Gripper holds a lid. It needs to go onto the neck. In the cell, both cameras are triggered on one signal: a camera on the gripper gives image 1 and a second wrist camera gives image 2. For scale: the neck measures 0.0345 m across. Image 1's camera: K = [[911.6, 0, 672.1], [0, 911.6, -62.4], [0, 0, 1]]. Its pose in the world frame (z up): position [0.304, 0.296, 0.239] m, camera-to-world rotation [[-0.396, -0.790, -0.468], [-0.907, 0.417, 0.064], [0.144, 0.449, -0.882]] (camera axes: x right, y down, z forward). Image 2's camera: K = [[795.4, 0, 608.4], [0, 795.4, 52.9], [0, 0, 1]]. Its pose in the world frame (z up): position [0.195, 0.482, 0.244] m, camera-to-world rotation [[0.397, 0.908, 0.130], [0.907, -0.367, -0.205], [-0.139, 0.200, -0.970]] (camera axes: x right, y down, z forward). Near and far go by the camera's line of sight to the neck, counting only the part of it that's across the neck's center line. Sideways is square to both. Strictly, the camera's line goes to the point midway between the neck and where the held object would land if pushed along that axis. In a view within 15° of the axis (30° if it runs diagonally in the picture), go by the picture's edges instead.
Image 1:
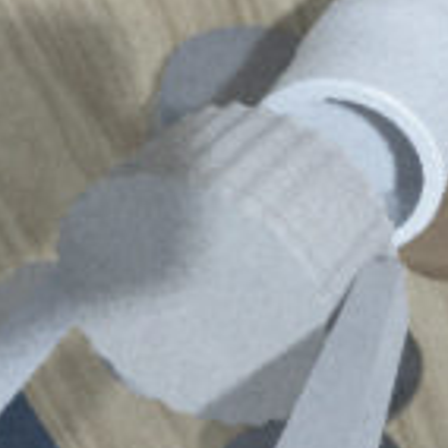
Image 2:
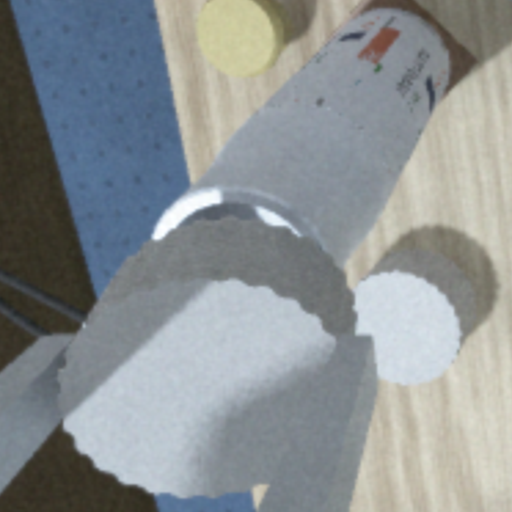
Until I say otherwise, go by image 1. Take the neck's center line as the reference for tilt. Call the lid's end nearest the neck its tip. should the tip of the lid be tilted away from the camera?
yes
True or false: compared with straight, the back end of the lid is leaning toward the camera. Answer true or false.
false
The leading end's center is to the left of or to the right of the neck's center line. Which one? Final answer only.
left
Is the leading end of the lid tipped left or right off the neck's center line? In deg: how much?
right, 9.6 degrees
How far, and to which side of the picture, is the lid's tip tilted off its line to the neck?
9.6° to the right
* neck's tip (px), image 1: (338, 173)
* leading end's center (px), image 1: (271, 223)
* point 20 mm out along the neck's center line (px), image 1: (291, 252)
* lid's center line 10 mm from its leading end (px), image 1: (228, 267)
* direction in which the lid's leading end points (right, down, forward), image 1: [0.20, -0.33, 0.92]
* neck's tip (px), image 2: (241, 267)
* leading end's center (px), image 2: (234, 321)
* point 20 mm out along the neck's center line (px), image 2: (189, 337)
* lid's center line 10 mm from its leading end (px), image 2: (220, 359)
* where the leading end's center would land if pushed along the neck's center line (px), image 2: (267, 271)
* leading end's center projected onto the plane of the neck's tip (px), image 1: (307, 168)
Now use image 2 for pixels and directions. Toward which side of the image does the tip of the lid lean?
Left
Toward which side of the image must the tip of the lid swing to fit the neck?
Right
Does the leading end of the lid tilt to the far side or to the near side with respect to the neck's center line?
far side
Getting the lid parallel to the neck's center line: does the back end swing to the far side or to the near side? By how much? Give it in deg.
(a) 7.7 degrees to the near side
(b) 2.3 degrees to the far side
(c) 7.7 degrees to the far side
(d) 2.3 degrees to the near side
c
